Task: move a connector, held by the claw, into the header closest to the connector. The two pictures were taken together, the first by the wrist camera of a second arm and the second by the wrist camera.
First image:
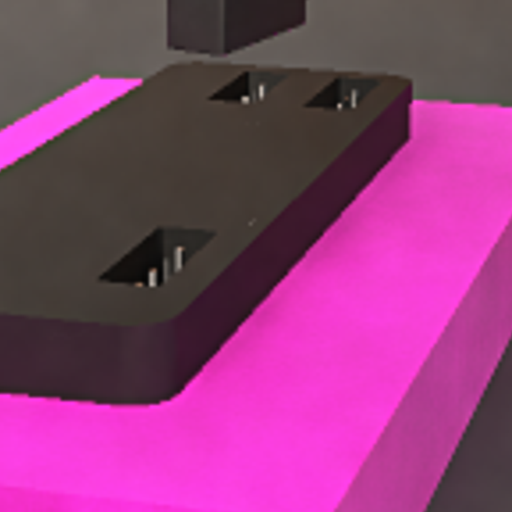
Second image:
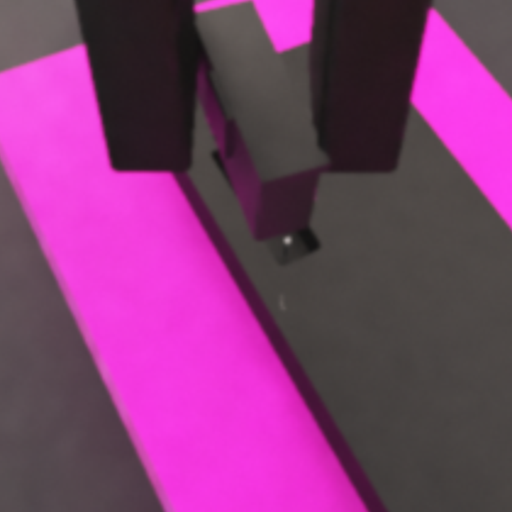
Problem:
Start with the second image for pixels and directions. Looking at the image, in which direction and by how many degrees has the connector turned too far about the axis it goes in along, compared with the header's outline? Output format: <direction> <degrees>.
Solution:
clockwise 9
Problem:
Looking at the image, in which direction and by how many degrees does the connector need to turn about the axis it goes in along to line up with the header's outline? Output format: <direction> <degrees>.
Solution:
counterclockwise 9
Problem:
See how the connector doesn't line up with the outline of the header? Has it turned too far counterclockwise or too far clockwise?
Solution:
clockwise
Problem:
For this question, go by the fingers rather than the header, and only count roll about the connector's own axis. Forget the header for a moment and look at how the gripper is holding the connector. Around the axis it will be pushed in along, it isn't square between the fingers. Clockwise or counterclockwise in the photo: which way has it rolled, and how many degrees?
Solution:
counterclockwise, 20 degrees
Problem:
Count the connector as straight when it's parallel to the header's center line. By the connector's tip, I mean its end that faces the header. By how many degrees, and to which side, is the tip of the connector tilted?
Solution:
2° to the right
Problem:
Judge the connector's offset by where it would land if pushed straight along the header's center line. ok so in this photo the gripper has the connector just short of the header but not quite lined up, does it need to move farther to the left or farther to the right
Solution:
farther to the right
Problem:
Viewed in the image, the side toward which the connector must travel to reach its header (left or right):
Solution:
Right
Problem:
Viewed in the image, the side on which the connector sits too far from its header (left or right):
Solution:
Left
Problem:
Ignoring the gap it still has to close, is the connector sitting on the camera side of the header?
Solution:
Yes
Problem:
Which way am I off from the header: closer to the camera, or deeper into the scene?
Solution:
Closer to the camera.
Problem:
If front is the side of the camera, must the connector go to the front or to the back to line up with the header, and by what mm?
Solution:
To the back, 11.2 mm.
